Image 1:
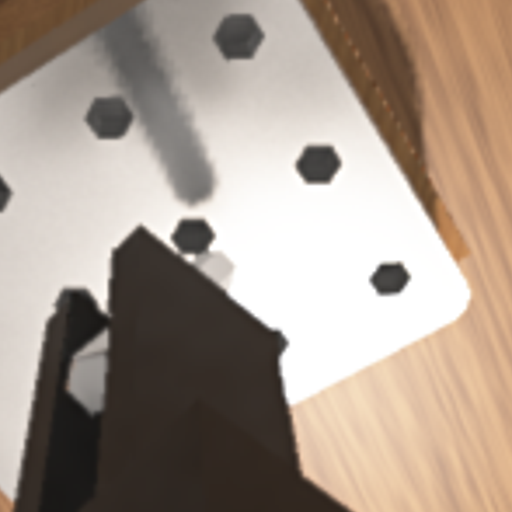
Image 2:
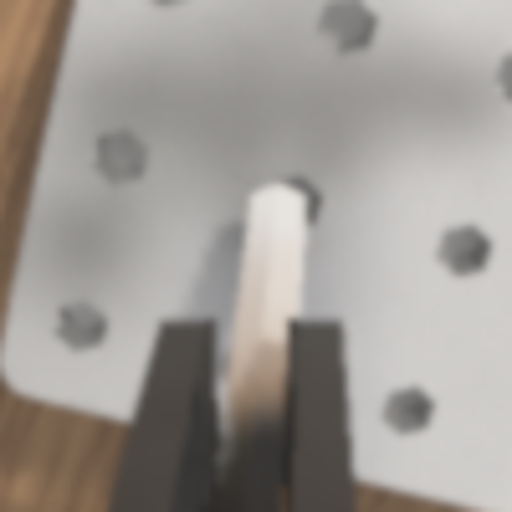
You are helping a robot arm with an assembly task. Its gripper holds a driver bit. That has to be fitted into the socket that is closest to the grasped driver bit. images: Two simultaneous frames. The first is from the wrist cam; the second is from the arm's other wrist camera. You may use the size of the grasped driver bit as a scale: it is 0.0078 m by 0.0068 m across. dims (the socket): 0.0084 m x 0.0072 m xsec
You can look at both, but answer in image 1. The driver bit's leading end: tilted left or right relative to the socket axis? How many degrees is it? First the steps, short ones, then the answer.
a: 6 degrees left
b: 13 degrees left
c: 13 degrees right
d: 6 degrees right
Leading end at (216, 270)
50 mm back along its center line: (134, 348)
If it were straight, that would be at (234, 457)
The difference has a component of 89.7 px left
At about 8.18 px/mm, that's 89.7 / 8.18 = 11.0 mm
Its tail end leans asin(11.0 / 50) = 13° that way, so its leading end points right
Final answer: c

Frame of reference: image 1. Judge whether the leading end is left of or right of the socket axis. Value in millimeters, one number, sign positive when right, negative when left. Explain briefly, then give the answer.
Leading end at (216, 270), socket at (193, 237)
Gap along the axis ≈ 11.4 mm
Pushed straight in, it lands at (213, 240)
Its miss has a component of 19.5 px right
Scale that way ≈ 5.81 px/mm
Offset = 19.5 / 5.81 = 3.4 mm
Final answer: +3.4

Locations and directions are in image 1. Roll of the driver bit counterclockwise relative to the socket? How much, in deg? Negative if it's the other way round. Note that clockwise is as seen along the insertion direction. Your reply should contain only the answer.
+16

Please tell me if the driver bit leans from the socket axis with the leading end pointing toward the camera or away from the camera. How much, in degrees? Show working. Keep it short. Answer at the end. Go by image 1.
Leading end at (216, 270)
50 mm back along its center line: (134, 348)
If it were straight, that would be at (234, 457)
The difference has a component of 100.4 px toward the camera
At about 6.8 px/mm, that's 100.4 / 6.8 = 14.8 mm
Its tail end leans asin(14.8 / 50) = 17° that way, so its leading end points away from the camera
Final answer: Away, 17 degrees

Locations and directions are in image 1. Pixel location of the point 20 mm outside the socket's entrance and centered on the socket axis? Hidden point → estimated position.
(196, 292)

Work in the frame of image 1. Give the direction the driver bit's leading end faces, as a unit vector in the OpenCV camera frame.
[0.24, -0.19, 0.95]

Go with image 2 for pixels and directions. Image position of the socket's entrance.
(294, 203)

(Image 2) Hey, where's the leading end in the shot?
(279, 205)

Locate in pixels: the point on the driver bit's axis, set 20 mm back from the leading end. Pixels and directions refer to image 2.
(268, 309)

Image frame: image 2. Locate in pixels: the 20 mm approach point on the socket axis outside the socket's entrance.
(292, 247)

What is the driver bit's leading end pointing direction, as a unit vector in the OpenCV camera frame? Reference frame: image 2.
[0.05, -0.75, 0.66]

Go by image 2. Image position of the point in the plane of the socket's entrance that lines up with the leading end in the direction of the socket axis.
(280, 182)

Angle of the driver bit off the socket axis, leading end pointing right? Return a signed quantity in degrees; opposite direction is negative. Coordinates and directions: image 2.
+1

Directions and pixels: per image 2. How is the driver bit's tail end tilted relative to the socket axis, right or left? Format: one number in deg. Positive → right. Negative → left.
-1
